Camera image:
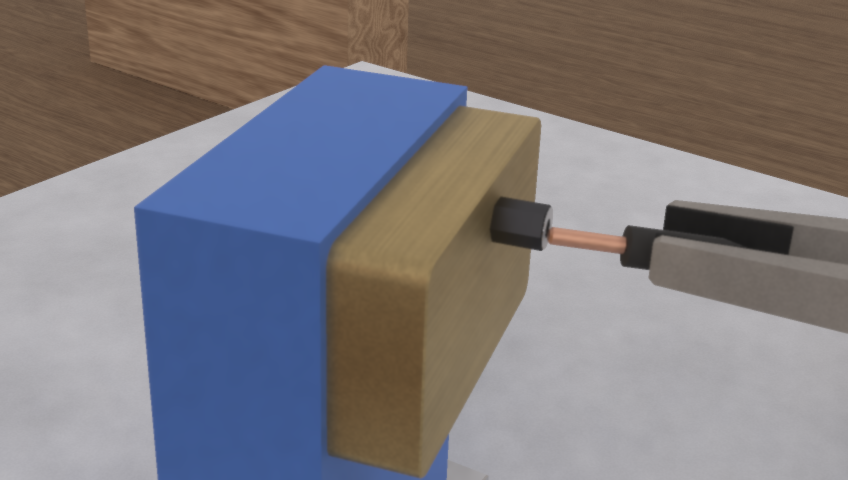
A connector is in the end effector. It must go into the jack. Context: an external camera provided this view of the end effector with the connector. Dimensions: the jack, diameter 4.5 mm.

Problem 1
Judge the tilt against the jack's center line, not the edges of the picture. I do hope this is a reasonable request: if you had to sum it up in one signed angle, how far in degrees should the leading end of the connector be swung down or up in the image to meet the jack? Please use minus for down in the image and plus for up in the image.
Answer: +2°
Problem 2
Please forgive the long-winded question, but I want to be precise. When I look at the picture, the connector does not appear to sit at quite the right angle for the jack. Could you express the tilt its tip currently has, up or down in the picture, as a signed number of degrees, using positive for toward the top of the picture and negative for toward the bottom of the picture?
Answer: -2°
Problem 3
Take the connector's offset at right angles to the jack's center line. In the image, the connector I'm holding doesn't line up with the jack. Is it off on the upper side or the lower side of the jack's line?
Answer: lower
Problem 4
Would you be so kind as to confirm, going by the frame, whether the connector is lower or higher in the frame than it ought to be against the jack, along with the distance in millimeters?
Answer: Lower, 1.5 mm
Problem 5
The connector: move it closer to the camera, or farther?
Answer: Farther
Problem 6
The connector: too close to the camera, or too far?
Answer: Too close
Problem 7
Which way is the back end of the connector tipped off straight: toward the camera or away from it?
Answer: The back end is tipped away from the camera.
